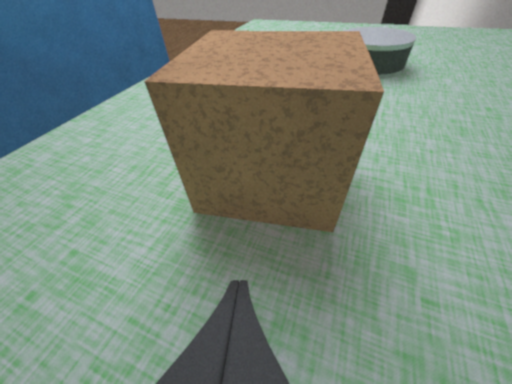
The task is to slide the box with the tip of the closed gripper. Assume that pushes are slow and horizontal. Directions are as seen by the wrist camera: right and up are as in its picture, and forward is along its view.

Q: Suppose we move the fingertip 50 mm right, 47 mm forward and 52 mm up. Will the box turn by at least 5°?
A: Yes.

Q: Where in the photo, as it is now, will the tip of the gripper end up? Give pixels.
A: (324, 170)

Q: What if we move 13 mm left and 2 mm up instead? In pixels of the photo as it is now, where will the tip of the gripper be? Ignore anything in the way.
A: (207, 278)

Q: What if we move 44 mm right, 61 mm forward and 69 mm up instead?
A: (310, 147)

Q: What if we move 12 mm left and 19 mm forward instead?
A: (219, 268)

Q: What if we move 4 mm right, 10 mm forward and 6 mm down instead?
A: (249, 288)

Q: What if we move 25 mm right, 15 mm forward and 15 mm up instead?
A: (294, 240)
